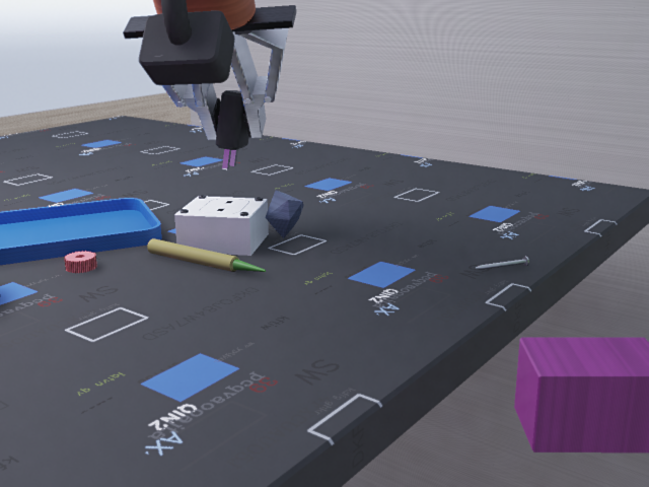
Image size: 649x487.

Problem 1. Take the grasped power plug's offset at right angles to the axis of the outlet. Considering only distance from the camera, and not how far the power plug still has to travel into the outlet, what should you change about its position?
Move it closer to the camera
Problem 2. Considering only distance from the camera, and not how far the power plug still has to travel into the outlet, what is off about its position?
It is too far from the camera
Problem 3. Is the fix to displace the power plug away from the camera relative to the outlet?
No
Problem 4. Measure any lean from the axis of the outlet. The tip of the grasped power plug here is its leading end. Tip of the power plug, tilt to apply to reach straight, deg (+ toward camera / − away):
-5°
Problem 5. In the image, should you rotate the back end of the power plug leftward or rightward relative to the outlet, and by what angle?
Leftward, 10°
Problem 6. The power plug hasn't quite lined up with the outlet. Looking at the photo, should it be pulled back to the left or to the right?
It should be pulled back to the left.
